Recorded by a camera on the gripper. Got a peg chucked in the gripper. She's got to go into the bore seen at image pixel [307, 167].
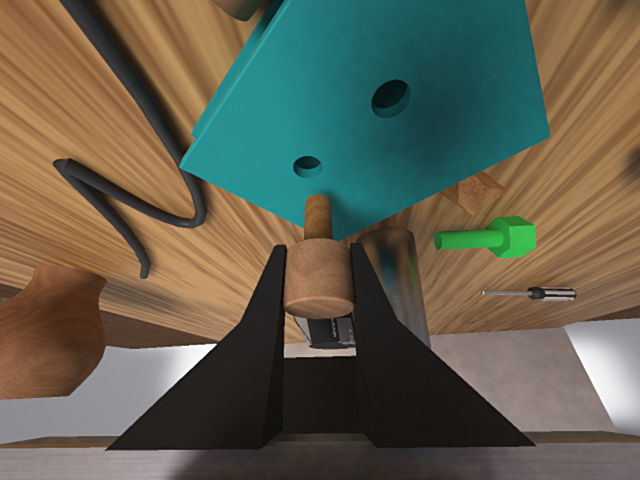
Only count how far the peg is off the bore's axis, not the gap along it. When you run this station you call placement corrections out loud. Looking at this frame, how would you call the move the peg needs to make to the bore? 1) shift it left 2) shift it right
1

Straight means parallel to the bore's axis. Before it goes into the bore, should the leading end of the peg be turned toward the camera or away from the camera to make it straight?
toward

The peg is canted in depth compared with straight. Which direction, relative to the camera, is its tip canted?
Away from the camera

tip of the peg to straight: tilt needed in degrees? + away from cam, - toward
-1.7°

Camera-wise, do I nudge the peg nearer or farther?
nearer

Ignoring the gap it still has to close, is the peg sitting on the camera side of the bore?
No

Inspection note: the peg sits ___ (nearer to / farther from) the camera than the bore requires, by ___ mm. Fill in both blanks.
Farther from, 10 mm
